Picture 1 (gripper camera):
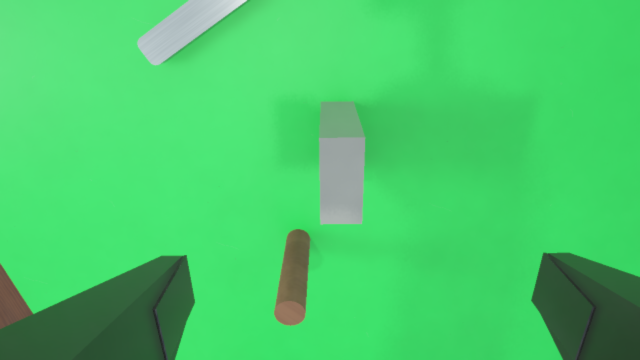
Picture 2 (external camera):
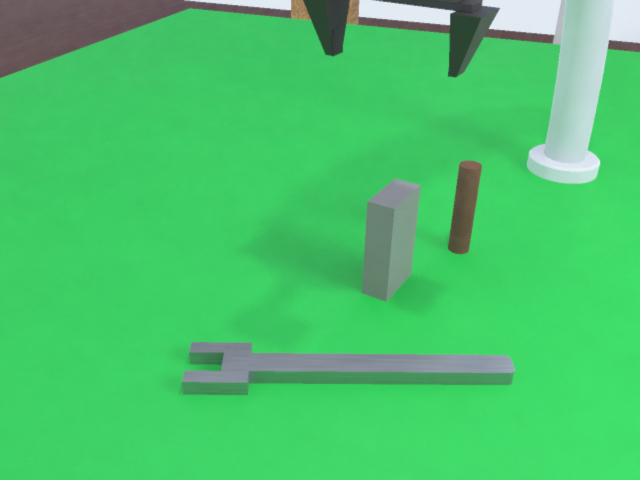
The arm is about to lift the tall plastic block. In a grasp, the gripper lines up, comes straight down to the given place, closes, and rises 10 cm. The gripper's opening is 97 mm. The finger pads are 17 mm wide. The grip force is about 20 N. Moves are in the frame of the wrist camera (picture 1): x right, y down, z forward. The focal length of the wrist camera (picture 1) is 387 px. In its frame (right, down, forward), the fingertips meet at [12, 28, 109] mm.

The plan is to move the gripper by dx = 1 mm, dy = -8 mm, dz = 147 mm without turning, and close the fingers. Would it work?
Yes
